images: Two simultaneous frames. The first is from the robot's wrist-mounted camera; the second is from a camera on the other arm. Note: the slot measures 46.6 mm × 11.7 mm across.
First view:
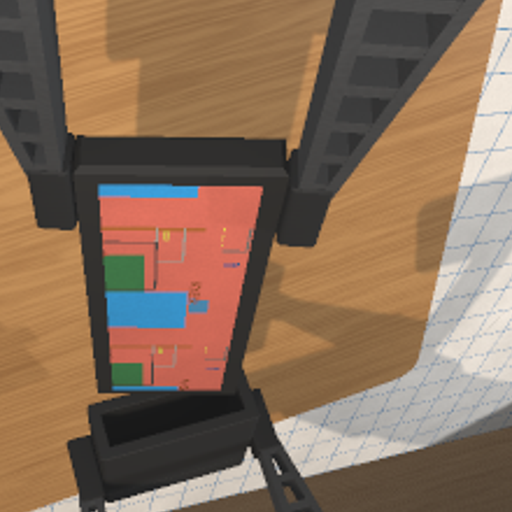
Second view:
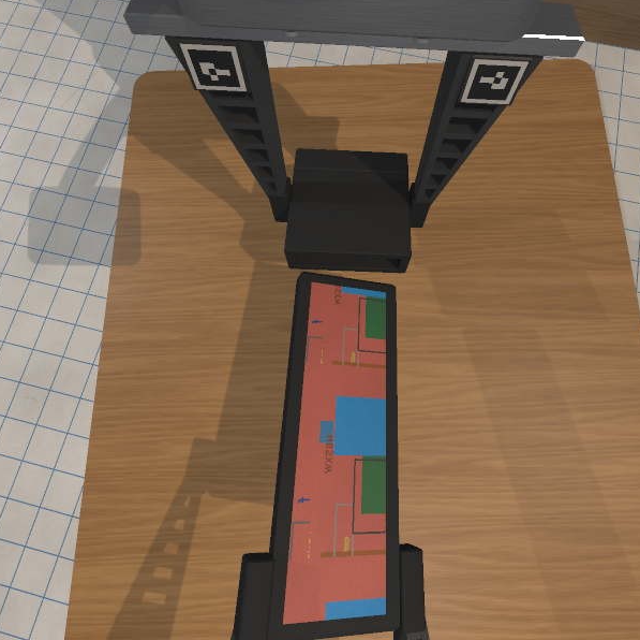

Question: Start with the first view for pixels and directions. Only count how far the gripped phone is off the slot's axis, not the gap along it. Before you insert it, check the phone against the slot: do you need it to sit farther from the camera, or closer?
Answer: Closer
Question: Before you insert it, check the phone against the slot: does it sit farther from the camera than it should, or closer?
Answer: Farther
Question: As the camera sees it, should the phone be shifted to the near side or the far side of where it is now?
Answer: the near side
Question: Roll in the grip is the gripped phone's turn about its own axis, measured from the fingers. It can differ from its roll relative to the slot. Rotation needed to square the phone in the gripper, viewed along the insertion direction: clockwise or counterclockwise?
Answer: Clockwise
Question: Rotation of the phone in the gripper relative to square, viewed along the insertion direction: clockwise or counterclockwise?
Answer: Counterclockwise
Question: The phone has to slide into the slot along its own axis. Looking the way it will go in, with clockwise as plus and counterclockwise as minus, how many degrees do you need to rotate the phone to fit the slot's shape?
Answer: -16°
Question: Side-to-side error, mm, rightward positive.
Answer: -3.2 mm
